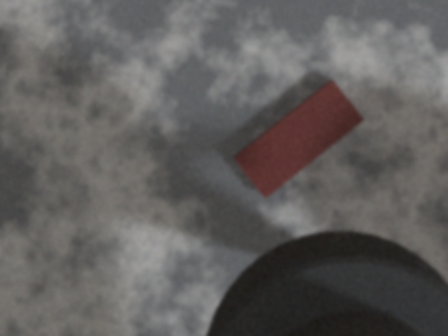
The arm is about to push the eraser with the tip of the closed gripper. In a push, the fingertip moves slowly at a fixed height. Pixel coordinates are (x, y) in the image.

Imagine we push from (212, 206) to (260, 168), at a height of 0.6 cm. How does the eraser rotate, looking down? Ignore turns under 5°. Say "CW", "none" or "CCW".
none
